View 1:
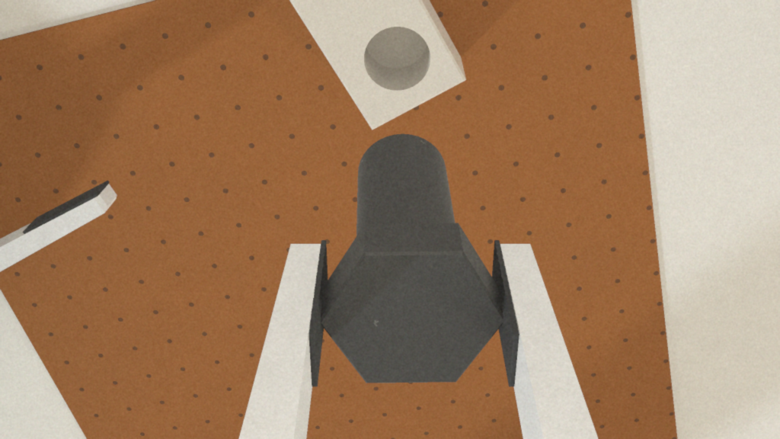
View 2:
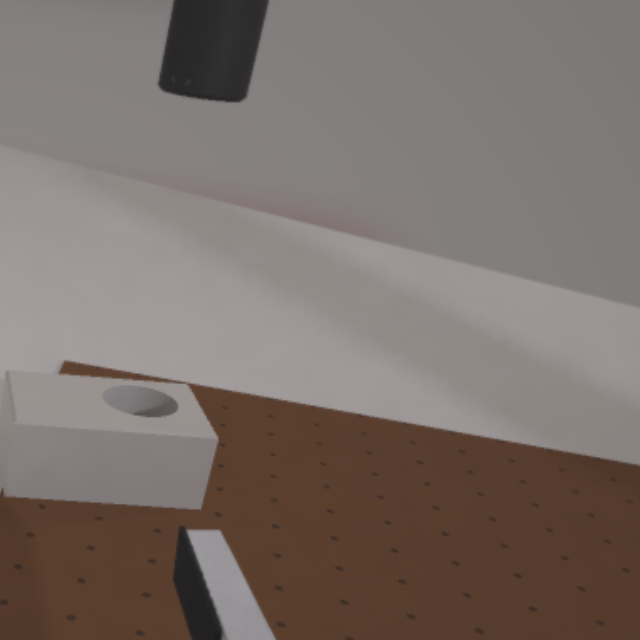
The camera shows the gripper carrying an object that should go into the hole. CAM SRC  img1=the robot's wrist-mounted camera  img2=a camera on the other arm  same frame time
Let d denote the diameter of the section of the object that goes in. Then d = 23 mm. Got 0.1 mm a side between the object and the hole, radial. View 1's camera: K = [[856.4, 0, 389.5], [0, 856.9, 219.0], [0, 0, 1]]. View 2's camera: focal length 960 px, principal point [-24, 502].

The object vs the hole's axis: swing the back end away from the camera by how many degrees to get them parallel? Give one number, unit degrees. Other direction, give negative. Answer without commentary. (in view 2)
-1
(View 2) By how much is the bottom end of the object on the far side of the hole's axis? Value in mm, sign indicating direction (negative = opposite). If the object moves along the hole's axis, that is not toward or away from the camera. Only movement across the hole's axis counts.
0
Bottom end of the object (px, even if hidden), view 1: [401, 172]
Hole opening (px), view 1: [397, 59]
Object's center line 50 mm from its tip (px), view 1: [409, 281]
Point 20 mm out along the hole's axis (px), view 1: [398, 79]
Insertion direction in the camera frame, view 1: [-0.01, -0.50, 0.87]
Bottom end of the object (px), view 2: [201, 95]
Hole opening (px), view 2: [140, 400]
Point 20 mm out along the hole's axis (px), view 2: [152, 338]
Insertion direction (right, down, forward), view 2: [-0.10, 0.86, 0.50]
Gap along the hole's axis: 87 mm
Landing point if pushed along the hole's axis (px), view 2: [140, 400]
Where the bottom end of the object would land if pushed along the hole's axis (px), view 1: [397, 59]
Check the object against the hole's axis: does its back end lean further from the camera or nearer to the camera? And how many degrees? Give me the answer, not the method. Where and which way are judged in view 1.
0°
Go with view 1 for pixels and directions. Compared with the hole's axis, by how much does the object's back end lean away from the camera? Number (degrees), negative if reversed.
0
